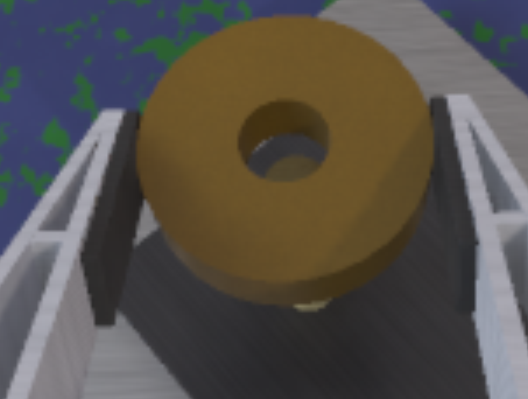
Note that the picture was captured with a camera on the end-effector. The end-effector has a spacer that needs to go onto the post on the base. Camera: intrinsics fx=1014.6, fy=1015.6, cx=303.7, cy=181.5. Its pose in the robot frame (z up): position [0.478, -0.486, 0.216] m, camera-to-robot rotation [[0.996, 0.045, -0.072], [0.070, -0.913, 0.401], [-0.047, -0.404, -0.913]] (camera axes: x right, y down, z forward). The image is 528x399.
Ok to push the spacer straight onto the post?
Yes. It's lined up and straight, so guide it straight on.

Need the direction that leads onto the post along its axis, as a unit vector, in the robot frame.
[0.00, 0.00, -1.00]

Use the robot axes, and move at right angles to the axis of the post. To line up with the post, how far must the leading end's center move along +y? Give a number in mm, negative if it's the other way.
0.0

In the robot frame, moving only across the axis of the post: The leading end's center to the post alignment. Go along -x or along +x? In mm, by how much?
0.7 mm +x

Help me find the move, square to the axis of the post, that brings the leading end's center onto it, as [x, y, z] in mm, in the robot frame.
[0.7, 0.0, 0.0]

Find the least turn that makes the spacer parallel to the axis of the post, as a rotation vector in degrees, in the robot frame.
[1, 0, 0]

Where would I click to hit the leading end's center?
(289, 172)

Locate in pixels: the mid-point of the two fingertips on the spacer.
(286, 135)

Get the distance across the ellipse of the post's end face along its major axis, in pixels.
68

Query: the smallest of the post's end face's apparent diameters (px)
62

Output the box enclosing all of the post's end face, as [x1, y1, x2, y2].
[262, 155, 329, 217]

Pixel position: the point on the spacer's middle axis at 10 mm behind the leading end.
(284, 140)

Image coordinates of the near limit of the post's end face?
(300, 217)

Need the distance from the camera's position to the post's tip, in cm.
14.8 cm

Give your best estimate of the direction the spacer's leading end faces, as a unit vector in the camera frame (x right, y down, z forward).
[0.05, 0.42, 0.91]

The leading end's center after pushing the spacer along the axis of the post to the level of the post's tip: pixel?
(291, 186)

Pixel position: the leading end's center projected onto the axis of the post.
(294, 173)
